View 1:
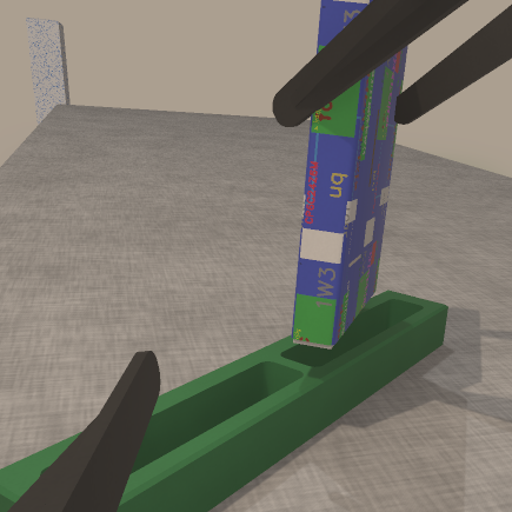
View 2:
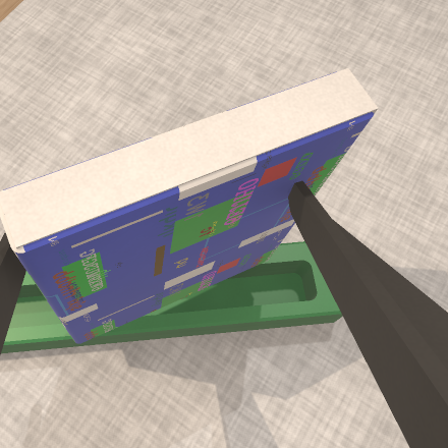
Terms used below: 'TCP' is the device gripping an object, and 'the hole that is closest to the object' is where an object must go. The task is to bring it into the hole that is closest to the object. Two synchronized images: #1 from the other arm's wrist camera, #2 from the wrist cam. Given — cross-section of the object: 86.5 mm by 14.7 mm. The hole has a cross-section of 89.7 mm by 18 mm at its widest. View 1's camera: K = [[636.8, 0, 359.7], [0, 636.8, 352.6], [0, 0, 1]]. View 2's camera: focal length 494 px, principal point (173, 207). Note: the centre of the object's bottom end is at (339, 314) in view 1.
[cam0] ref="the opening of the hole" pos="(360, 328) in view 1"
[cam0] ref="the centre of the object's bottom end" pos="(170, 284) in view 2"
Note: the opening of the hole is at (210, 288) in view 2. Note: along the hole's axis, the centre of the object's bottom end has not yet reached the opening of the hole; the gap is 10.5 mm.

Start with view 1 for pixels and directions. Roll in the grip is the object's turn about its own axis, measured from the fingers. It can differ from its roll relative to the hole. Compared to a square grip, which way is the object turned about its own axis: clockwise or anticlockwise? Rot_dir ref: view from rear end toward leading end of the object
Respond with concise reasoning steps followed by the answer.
Across its leading end, its midline runs from (323, 311) to (355, 316)
Square in the fingers, that would run from (326, 310) to (353, 318)
So it's rolled about 20° anticlockwise
=> Anticlockwise
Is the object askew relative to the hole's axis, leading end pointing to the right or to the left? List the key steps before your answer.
Leading end at (339, 314)
50 mm back along its center line: (354, 180)
If it were straight, that would be at (349, 181)
The difference has a component of 5.0 px to the right
At about 2.8 px/mm, that's 5.0 / 2.8 = 1.8 mm
Its rear end leans asin(1.8 / 50) = 2° that way, so its leading end points to the left
=> Left
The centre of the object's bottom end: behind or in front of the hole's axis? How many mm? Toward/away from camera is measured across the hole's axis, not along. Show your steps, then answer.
View 1: leading end at (339, 314), hole at (360, 328)
View 2: leading end at (170, 284), hole at (210, 288)
Let g be the gap along the axis, d the offset away from view 1's camera, and s the offset to the right in view 1
s ≈ -8.7 mm
In view 1 it looks 4.6 mm out along the axis: 0.93 g + 0.36 d + 0.01 s = 4.6
In view 2 it looks -16.1 mm across the axis (right is positive): 0.67 d + 0.74 s = -16.1
Solving: g = 10.6 mm, d = -14.4 mm
=> 14.4 mm in front
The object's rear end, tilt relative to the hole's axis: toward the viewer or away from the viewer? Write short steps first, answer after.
If it were straight, the object would be seen about 70° from end-on
It's seen about 74° from end-on
Its rear end leans 74 - 70 = 4° away from the viewer, so its leading end points toward the viewer
=> Away
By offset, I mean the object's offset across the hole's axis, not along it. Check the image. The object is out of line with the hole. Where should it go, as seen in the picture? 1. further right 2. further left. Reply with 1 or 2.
1
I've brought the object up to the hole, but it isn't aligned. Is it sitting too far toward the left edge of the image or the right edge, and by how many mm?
The left edge, 8.7 mm
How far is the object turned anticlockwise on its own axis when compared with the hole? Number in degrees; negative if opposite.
20
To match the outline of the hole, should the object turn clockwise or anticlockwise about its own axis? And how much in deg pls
20° clockwise
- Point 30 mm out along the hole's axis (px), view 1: (366, 257)
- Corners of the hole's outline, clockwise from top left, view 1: (276, 355), (392, 298), (426, 306), (317, 368)
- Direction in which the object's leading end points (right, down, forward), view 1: [-0.12, 0.94, 0.32]
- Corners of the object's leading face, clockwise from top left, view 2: (65, 313), (254, 232), (268, 258), (76, 343)
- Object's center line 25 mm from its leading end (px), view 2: (174, 265)
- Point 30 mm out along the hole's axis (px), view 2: (214, 267)
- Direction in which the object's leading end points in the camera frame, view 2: [-0.06, 0.42, 0.90]
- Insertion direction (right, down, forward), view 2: [0.02, 0.41, 0.91]
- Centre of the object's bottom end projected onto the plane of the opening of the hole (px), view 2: (171, 291)
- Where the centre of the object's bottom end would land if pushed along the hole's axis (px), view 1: (337, 339)
